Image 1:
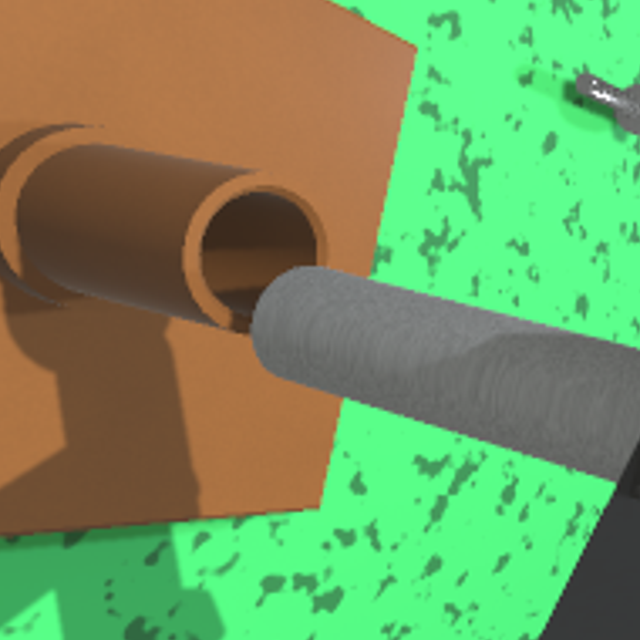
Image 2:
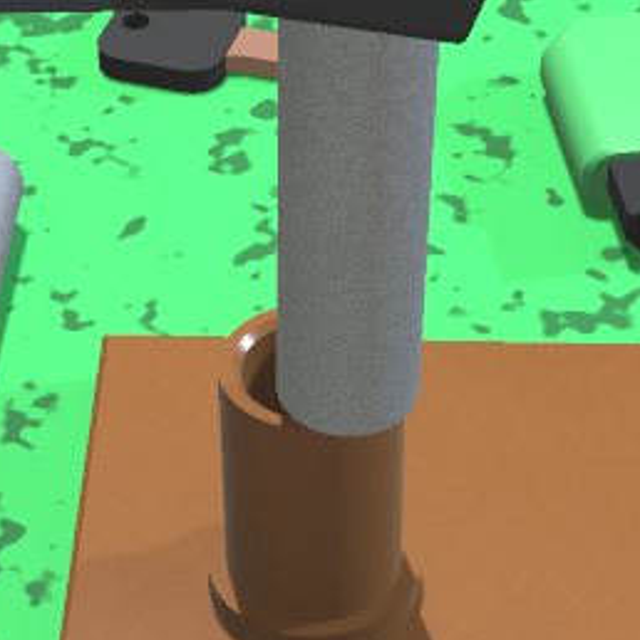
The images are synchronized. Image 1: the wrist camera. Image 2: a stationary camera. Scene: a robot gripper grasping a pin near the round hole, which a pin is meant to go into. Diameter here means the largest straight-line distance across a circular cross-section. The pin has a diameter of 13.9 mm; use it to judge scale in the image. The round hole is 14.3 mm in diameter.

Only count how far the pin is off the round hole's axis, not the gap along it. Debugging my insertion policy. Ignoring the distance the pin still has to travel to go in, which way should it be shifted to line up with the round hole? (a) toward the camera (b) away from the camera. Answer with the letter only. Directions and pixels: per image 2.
b

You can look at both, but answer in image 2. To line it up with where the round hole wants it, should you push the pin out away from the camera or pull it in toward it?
Push out

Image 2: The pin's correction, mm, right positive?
-4 mm

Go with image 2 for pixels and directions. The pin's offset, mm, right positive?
4 mm

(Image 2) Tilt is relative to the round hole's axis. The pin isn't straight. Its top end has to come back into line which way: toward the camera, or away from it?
away

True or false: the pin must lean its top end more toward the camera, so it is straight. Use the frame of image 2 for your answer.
False

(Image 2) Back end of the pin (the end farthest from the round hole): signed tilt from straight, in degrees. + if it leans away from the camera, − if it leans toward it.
-2°
